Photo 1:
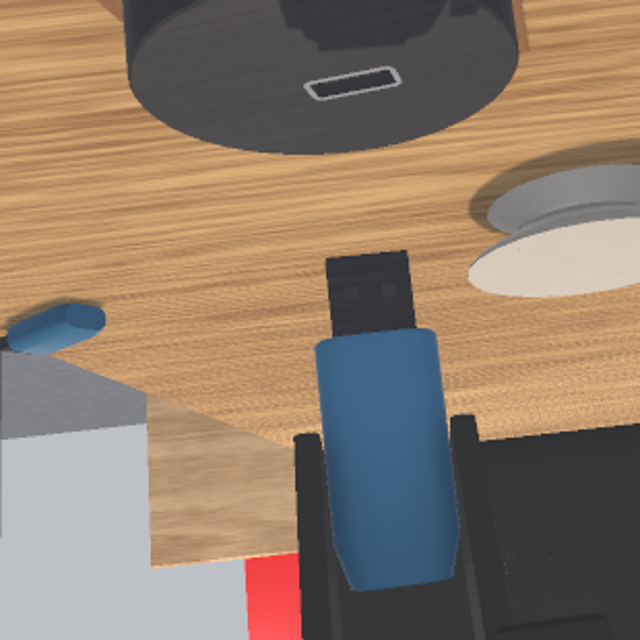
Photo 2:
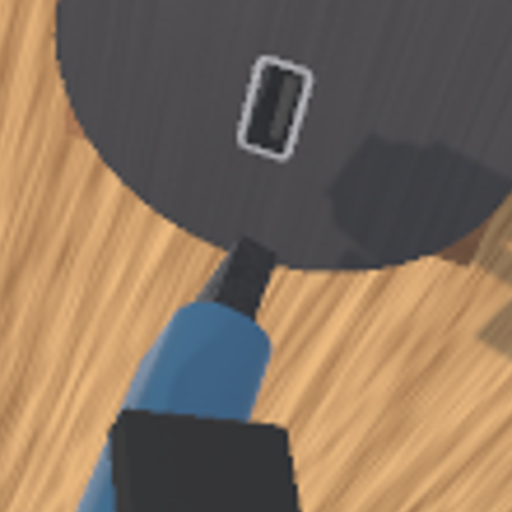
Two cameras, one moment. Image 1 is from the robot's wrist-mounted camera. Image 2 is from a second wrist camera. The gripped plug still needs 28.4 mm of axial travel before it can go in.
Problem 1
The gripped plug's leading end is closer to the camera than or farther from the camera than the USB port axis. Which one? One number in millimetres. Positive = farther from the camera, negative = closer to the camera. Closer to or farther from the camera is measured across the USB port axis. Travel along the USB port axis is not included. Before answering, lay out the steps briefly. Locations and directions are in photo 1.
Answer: Photo 1: tip at (366, 257), USB port at (353, 83)
Photo 2: tip at (236, 276), USB port at (274, 109)
Let g be the gap along the axis, d the offset away from photo 1's camera, and s the offset to the right in photo 1
s ≈ -0.9 mm
In photo 1 it looks 24.4 mm out along the axis: 0.9 g + 0.43 d = 24.4
In photo 2 it looks 3.0 mm across the axis (right is positive): -0.99 d - 0.15 s = 3.0
Solving: g = 28.5 mm, d = -2.9 mm
Final answer: -2.9
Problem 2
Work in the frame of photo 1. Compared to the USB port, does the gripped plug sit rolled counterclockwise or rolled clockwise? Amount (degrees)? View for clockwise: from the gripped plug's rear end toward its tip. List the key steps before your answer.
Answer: Across its tip, its midline runs from (325, 261) to (407, 253)
Matched to the USB port, that would run from (327, 263) to (406, 250)
So it's rolled about 14° clockwise
Final answer: clockwise, 14°
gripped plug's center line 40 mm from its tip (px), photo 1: (397, 534)
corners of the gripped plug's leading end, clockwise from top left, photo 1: (324, 257), (407, 249), (406, 256), (326, 265)
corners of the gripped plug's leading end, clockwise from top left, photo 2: (241, 232), (280, 253), (231, 317), (195, 297)
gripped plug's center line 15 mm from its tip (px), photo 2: (196, 379)
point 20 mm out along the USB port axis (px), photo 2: (229, 216)
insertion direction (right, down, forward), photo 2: [0.25, -0.68, 0.69]
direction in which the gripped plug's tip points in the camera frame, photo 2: [0.25, -0.68, 0.68]
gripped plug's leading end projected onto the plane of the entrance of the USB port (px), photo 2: (298, 116)
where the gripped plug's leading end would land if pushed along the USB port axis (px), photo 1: (346, 75)
